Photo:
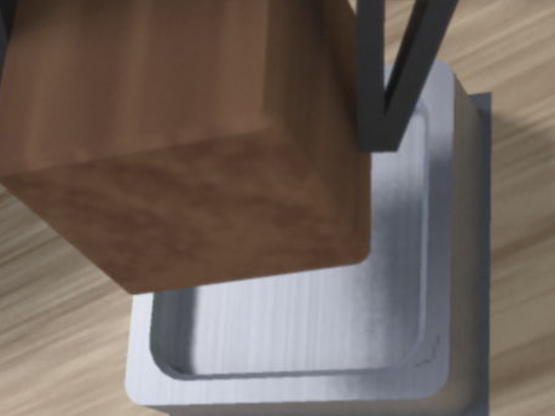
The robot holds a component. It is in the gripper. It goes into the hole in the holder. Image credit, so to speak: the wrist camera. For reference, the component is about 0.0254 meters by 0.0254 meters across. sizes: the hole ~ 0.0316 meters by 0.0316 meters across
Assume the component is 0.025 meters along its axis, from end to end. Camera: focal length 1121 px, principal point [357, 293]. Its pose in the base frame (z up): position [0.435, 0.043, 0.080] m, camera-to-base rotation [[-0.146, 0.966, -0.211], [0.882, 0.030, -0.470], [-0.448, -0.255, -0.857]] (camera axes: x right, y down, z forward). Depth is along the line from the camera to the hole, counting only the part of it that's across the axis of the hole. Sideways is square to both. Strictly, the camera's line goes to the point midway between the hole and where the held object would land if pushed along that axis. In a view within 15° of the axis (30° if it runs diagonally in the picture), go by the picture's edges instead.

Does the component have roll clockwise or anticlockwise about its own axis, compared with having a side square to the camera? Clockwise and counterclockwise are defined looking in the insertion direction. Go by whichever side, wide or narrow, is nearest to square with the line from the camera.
Clockwise
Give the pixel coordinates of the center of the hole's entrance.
[286, 232]
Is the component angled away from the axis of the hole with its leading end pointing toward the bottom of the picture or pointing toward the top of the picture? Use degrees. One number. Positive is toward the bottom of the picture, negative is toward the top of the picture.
8
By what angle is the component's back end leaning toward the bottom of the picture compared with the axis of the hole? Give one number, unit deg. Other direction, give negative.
-8
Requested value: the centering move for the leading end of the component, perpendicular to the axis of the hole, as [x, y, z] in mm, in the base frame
[1.7, -2.9, 0.3]
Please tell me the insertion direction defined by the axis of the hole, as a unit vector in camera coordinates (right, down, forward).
[0.35, 0.26, 0.90]
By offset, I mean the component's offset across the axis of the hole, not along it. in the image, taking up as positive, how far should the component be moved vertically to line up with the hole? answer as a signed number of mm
-3 mm
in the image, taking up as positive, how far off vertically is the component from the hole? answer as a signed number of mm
+3 mm
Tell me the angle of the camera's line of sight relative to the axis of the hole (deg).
31
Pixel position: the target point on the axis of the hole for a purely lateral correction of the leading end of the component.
[224, 185]
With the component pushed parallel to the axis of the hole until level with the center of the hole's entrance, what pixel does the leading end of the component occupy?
[312, 219]
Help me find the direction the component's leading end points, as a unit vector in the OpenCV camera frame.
[0.31, 0.42, 0.85]
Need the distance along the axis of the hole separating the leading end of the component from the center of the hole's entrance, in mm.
15
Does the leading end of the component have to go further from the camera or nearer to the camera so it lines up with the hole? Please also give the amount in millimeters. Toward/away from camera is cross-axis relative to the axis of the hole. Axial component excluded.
2 mm further
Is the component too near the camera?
Yes
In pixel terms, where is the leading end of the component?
[253, 170]
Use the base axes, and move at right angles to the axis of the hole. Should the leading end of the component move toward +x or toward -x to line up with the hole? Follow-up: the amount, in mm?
2 mm +x
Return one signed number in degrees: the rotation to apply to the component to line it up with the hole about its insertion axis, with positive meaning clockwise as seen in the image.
5
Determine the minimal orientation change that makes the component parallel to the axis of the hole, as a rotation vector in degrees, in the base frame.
[1, 9, -1]
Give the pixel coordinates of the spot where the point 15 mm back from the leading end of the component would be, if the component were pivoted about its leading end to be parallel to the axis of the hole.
[179, 109]
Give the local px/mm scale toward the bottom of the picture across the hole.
8.9
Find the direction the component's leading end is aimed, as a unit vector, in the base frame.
[0.18, -0.11, -0.98]
